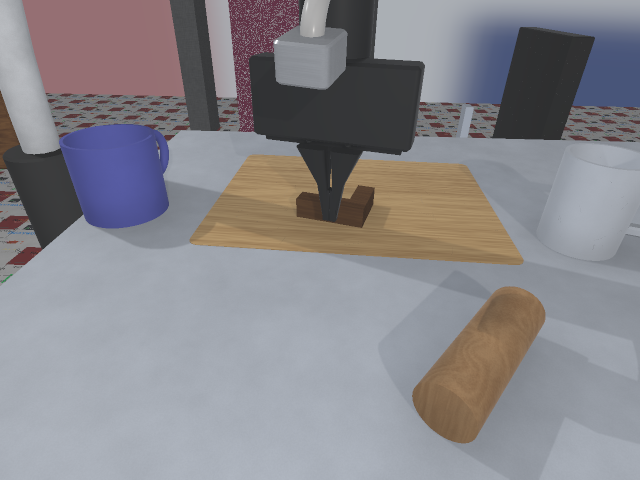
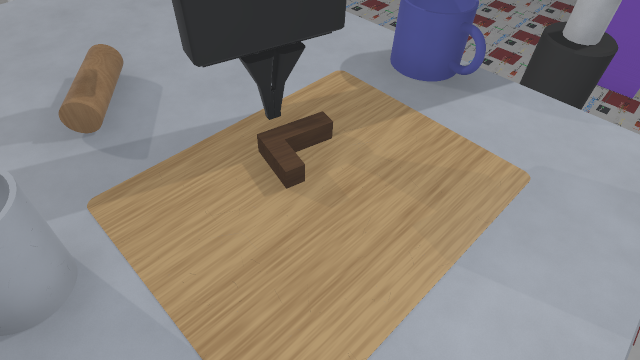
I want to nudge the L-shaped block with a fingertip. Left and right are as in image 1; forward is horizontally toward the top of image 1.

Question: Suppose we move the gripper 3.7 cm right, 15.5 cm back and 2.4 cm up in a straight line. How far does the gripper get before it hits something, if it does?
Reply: All the way
